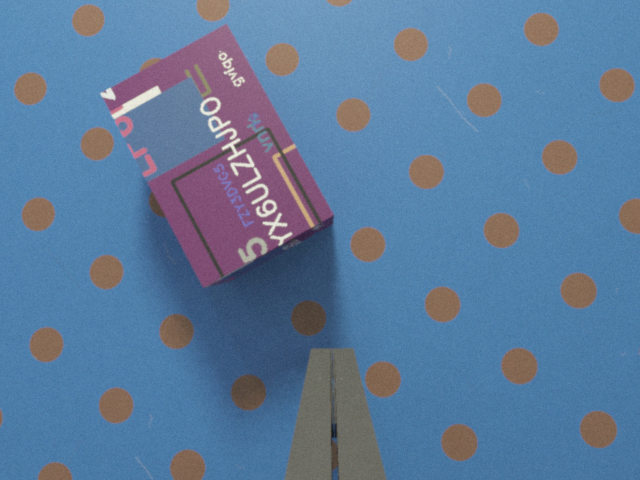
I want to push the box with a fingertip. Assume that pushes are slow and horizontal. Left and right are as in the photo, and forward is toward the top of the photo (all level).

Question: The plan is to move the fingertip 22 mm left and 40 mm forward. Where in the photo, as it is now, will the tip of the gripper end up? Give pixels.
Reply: [267, 236]

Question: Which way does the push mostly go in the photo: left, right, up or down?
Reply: up

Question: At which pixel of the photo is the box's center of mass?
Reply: [227, 164]

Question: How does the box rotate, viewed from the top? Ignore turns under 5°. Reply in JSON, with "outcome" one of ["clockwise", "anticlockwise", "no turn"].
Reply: {"outcome": "no turn"}
